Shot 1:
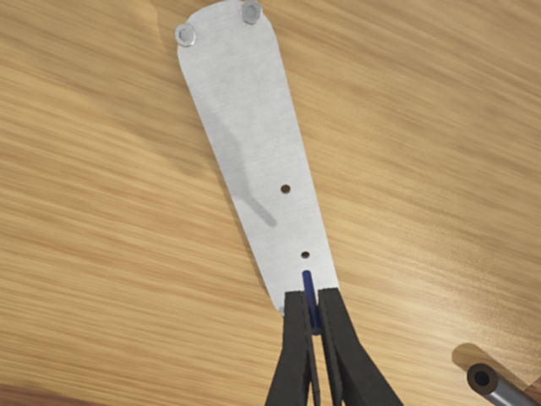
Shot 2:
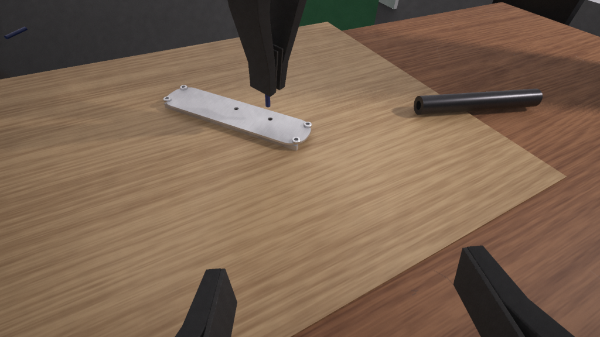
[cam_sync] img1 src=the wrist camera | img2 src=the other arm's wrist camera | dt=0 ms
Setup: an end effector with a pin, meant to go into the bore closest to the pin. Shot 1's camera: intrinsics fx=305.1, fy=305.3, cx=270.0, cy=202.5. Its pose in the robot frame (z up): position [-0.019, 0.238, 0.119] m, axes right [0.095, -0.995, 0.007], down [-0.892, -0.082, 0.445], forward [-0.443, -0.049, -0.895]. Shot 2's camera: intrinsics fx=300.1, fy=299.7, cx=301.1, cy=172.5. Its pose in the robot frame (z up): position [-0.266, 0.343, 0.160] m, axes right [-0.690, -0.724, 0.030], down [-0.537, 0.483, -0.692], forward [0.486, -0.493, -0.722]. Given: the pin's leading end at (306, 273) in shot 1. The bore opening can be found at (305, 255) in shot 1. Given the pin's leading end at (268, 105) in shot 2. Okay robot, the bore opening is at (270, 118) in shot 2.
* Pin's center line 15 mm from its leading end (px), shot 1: (311, 300)
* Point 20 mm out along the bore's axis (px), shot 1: (310, 285)
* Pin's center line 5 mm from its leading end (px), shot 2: (267, 100)
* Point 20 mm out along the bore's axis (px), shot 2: (268, 98)
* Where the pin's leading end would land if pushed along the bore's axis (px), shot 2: (268, 119)
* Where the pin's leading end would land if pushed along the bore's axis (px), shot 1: (303, 254)
